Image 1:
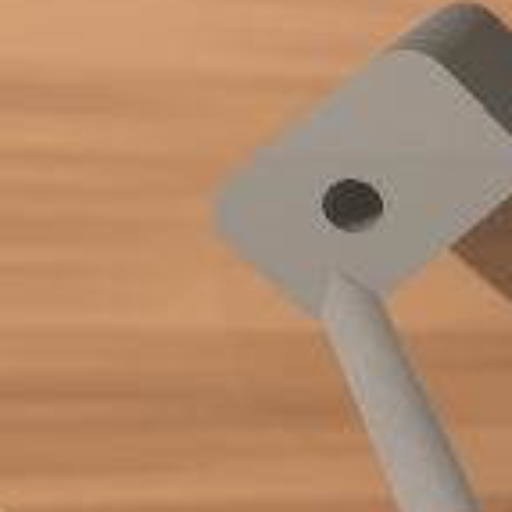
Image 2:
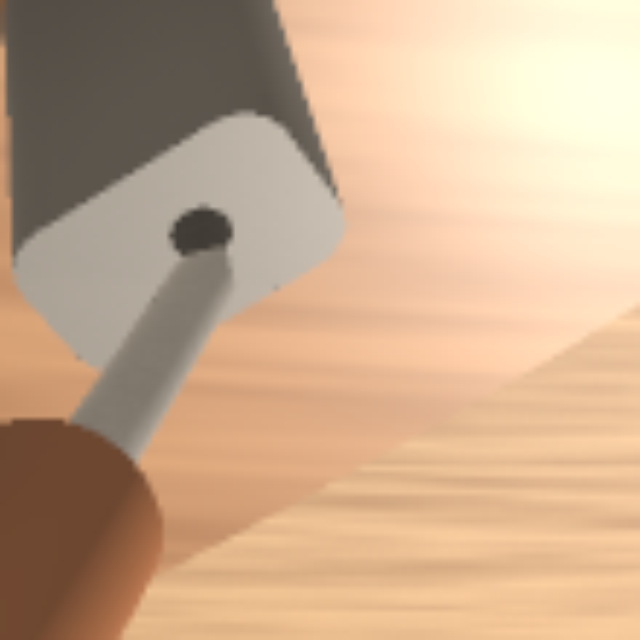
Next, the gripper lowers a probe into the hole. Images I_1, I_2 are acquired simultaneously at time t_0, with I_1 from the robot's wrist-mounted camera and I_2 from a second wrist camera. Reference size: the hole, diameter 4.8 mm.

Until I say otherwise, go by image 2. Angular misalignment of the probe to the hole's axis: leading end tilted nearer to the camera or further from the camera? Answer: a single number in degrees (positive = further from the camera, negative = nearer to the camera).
19
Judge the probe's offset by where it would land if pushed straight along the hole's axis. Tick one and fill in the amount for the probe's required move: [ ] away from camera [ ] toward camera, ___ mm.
Away from camera, 4 mm
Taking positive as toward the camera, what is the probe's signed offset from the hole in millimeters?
+4 mm
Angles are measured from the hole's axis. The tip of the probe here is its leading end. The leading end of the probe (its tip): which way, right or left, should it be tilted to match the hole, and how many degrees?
Left, 15°
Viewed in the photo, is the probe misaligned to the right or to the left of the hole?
Right
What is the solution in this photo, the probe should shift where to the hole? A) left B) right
A
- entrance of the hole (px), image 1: (353, 206)
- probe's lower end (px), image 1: (336, 273)
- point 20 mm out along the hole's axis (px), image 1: (297, 272)
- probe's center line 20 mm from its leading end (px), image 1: (393, 401)
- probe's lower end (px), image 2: (222, 250)
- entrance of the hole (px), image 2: (201, 234)
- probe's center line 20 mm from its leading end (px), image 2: (155, 358)
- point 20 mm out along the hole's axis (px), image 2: (232, 402)
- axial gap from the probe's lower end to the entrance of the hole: 8 mm
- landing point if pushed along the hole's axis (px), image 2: (210, 192)
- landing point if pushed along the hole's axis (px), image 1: (355, 247)
